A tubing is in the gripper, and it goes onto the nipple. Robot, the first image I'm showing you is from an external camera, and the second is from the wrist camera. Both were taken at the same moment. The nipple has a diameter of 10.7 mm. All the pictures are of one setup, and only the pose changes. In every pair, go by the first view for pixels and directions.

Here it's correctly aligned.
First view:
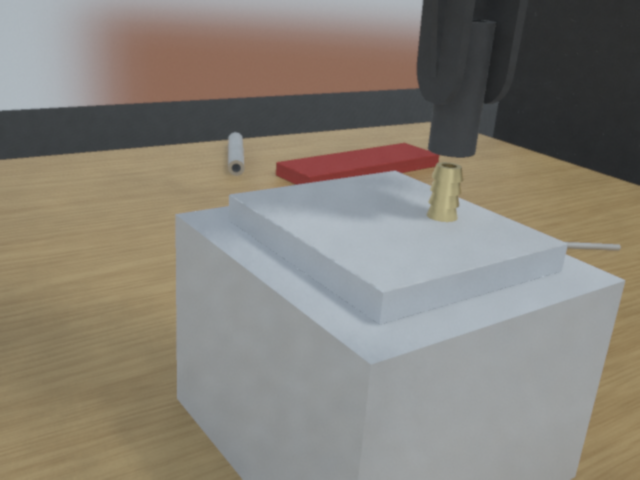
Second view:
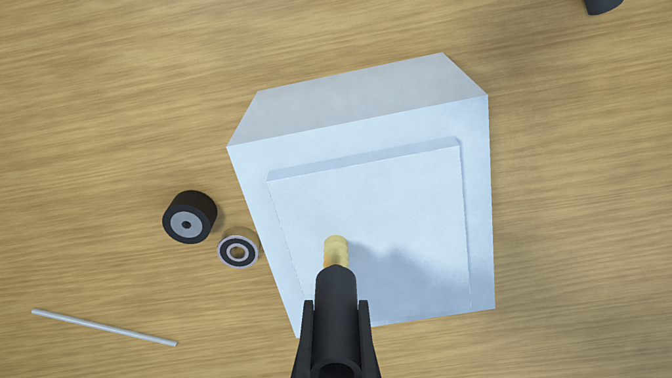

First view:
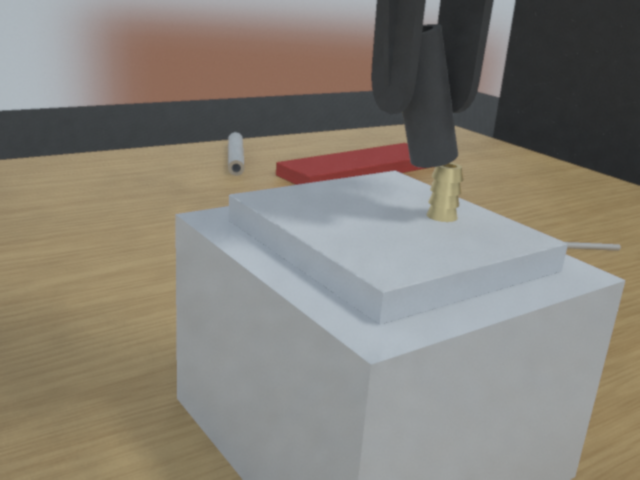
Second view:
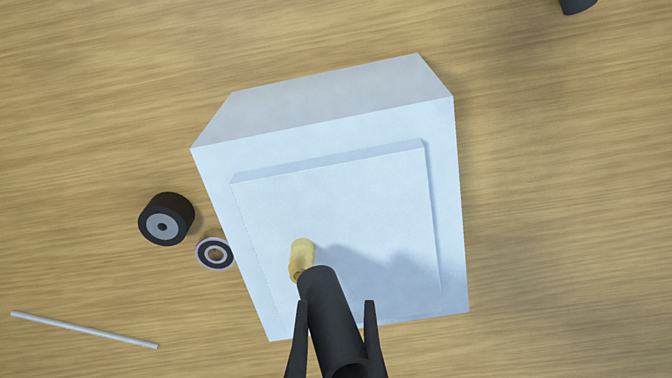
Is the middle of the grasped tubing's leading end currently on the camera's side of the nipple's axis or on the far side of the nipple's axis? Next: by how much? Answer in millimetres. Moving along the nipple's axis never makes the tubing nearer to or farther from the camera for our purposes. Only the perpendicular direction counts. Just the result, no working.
camera's side, 4.1 mm

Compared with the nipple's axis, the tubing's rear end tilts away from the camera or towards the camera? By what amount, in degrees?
towards, 6.5 deg

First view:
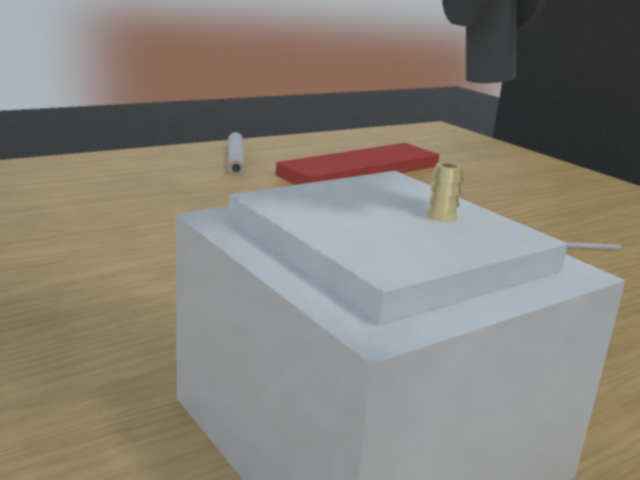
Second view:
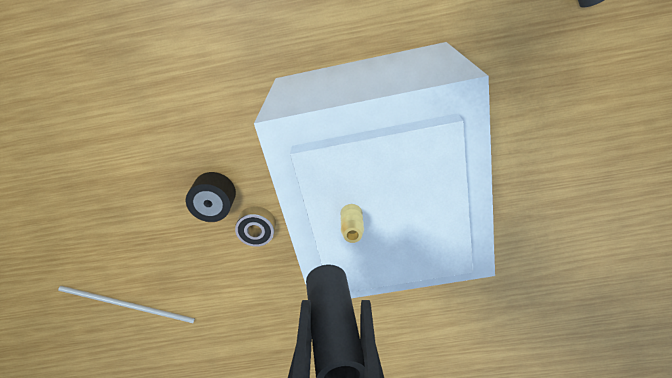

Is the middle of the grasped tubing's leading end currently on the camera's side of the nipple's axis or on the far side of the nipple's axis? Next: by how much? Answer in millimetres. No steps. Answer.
far side, 6.8 mm

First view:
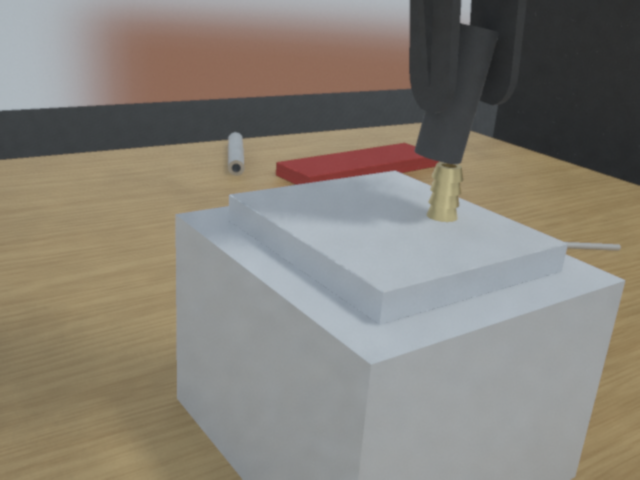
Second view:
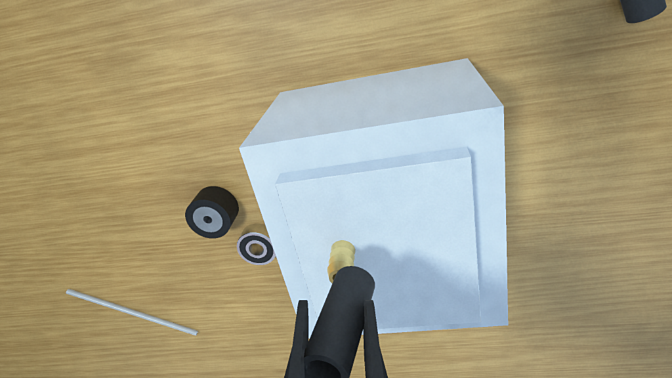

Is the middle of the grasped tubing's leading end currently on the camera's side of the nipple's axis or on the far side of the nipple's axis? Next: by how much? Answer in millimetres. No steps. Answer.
camera's side, 5.6 mm

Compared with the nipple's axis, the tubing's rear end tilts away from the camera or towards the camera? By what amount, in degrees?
away, 5.8 deg

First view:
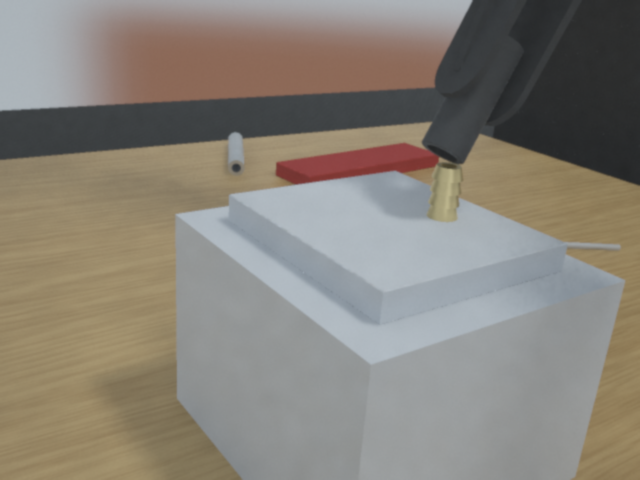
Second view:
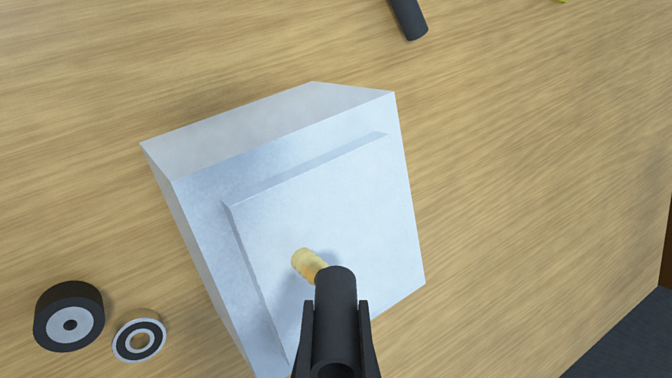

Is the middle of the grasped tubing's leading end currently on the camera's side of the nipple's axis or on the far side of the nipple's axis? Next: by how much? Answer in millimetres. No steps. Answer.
camera's side, 1.5 mm

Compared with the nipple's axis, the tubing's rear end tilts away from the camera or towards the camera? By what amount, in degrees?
away, 27.0 deg
